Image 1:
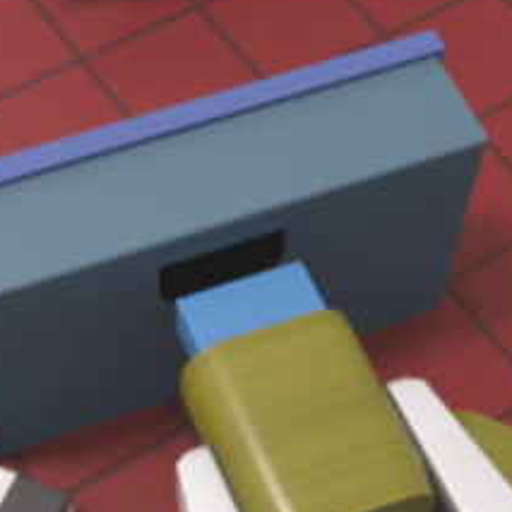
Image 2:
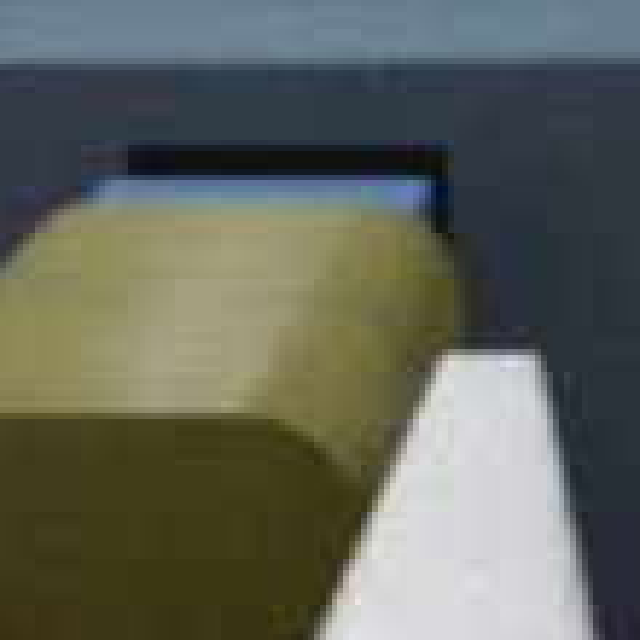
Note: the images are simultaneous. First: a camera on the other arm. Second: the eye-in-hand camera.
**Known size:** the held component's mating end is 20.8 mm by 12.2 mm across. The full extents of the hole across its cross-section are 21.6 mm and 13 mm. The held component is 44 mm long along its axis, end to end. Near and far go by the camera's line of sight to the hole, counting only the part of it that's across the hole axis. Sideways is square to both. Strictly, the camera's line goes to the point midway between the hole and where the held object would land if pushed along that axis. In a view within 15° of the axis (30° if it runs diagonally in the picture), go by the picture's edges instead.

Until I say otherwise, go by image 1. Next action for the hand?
It's lined up and straight, so guide it straight in.
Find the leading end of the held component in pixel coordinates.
(237, 302)
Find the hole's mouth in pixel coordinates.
(222, 271)
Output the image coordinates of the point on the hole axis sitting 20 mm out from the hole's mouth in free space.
(270, 370)
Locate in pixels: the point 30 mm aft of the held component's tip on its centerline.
(312, 458)
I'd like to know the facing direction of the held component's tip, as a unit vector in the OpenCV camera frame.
[-0.36, -0.82, 0.44]
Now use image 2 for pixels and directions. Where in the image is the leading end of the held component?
(274, 268)
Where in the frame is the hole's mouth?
(291, 237)
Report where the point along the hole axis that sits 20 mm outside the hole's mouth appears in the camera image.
(231, 341)
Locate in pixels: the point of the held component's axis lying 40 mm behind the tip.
(122, 525)
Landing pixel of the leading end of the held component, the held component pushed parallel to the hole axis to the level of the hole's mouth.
(292, 237)
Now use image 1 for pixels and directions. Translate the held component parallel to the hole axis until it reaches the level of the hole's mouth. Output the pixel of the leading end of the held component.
(222, 271)
